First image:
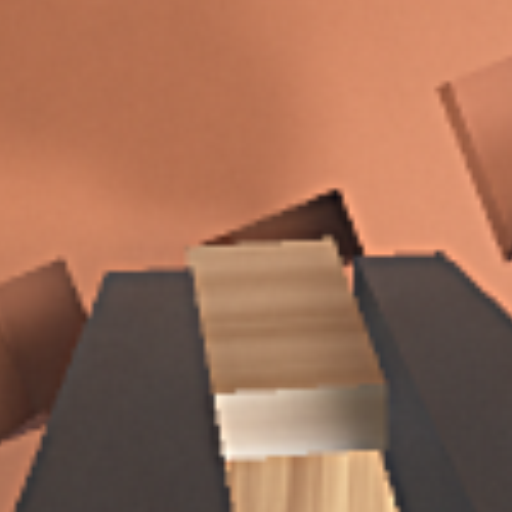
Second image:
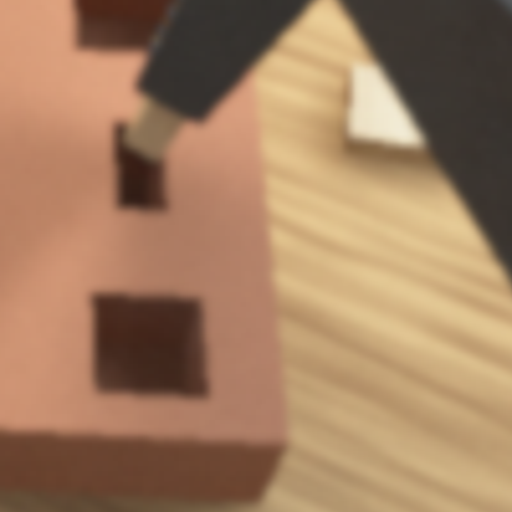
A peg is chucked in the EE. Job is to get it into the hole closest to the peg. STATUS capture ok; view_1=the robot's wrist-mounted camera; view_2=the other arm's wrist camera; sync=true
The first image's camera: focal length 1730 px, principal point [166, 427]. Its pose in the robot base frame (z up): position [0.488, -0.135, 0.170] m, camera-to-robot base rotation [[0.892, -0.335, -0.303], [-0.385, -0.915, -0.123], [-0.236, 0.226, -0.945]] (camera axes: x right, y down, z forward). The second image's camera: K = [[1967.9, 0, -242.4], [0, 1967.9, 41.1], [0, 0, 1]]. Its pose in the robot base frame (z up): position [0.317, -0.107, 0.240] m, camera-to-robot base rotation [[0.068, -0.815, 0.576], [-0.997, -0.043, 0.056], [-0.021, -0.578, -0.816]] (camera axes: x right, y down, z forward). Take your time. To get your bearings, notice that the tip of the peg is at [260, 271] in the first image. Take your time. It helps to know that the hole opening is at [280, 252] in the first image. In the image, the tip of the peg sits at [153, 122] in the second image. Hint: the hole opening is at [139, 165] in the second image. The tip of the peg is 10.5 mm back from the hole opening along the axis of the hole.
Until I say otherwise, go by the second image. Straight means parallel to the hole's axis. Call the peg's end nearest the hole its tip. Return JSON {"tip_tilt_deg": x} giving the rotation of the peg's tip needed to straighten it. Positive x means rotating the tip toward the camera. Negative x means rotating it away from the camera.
{"tip_tilt_deg": -14}

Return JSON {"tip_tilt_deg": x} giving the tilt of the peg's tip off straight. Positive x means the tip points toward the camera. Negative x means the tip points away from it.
{"tip_tilt_deg": 14}

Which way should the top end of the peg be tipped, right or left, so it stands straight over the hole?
It should be tipped left.

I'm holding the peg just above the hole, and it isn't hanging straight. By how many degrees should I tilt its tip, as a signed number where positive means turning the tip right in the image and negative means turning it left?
15°

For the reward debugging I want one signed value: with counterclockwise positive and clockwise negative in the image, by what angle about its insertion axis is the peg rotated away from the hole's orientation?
-22°

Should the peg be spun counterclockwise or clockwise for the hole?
Counterclockwise

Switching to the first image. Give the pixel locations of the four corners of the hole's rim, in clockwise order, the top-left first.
[195, 245], [338, 187], [367, 258], [224, 315]

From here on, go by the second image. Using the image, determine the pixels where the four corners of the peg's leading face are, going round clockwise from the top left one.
[147, 84], [182, 103], [158, 161], [123, 141]

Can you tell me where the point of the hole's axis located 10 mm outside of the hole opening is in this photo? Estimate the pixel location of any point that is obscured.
[150, 124]

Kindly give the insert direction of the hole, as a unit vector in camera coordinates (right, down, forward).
[0.02, 0.58, 0.82]

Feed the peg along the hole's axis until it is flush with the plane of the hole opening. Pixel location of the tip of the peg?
[141, 165]

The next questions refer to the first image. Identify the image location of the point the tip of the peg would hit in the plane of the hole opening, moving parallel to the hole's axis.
[281, 255]
